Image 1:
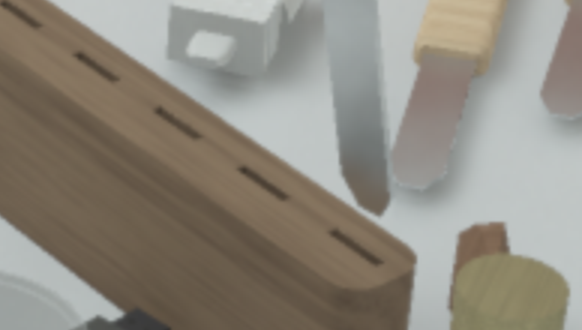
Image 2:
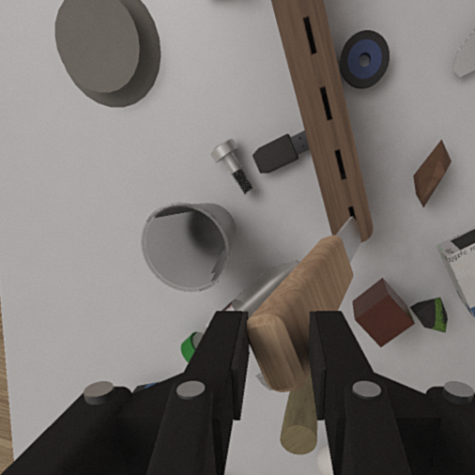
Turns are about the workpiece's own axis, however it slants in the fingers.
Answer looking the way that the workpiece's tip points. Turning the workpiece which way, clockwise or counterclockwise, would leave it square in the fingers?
clockwise
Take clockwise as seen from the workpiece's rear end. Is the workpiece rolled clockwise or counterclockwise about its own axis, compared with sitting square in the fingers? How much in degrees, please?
counterclockwise, 22 degrees
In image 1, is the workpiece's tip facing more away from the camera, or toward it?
away
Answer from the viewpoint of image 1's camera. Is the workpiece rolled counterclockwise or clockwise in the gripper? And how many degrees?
counterclockwise, 22 degrees
